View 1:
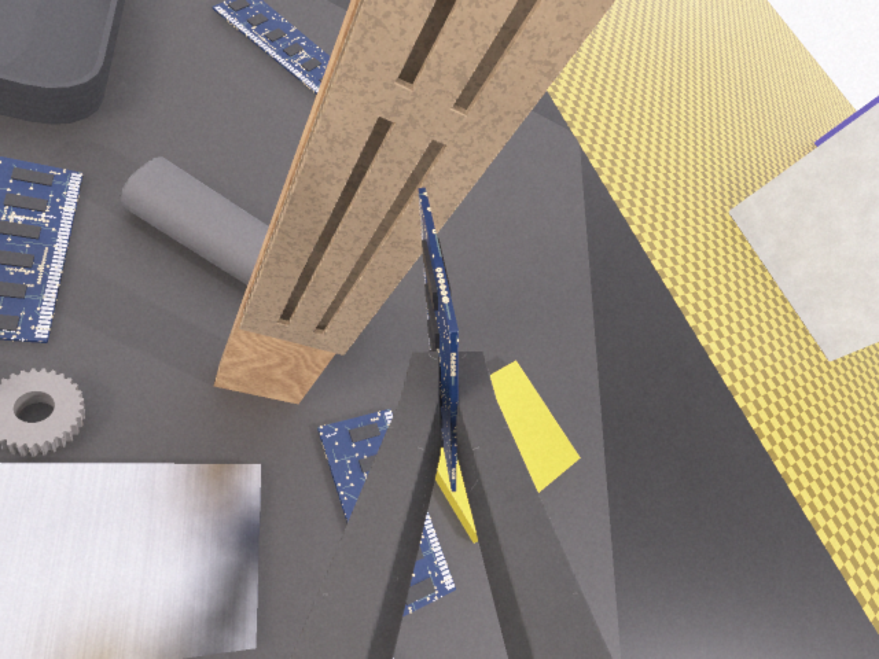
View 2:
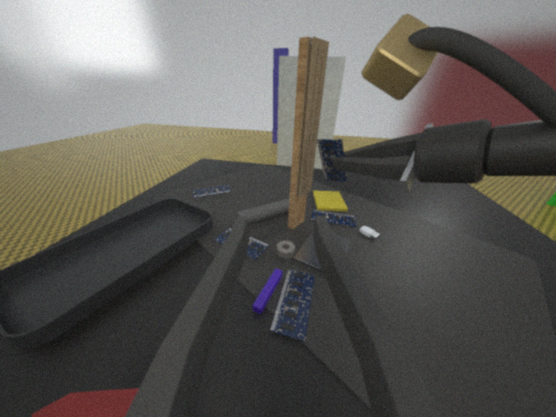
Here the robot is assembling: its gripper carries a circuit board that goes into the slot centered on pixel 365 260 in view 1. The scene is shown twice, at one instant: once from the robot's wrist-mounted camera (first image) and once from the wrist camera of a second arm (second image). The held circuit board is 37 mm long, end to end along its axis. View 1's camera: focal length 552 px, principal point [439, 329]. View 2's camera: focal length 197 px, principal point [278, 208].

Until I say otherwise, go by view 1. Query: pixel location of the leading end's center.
[429, 308]

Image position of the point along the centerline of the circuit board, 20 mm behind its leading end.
[441, 371]

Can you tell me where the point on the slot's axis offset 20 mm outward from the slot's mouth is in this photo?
[356, 325]

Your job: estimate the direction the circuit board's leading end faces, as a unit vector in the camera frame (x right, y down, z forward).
[-0.17, -0.81, 0.56]

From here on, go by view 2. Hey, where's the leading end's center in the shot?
[321, 161]

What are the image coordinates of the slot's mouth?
[310, 162]

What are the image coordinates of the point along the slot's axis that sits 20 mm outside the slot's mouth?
[322, 165]

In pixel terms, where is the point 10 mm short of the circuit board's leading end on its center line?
[327, 162]

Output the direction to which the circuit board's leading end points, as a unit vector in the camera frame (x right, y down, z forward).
[-0.85, -0.17, 0.50]

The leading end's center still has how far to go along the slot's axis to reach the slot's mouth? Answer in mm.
7.5 mm

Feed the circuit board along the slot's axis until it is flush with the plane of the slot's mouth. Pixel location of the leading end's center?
[317, 160]

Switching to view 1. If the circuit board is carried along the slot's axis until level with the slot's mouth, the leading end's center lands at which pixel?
[430, 286]

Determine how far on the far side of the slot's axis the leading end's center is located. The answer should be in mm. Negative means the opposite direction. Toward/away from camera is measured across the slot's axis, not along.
8.7

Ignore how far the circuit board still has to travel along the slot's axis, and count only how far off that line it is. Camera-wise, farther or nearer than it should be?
Farther

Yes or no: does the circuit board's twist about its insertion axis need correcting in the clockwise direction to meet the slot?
Yes

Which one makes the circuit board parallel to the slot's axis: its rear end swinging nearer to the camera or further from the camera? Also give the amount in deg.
further, 5 degrees
